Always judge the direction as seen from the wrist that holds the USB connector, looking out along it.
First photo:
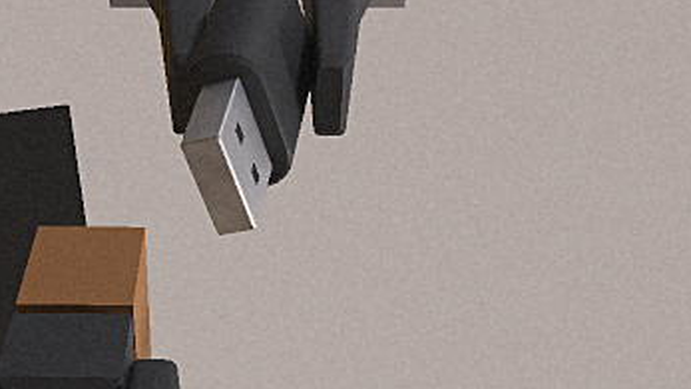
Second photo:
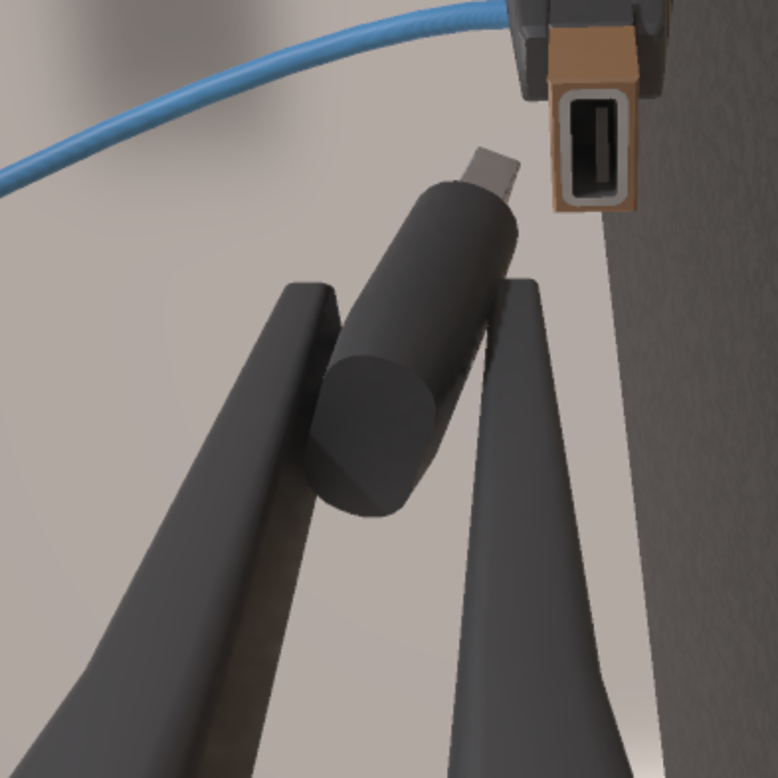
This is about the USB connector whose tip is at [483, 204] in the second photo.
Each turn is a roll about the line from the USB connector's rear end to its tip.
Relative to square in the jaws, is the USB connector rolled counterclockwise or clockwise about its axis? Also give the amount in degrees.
clockwise, 20°
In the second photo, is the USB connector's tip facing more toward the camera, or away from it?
away
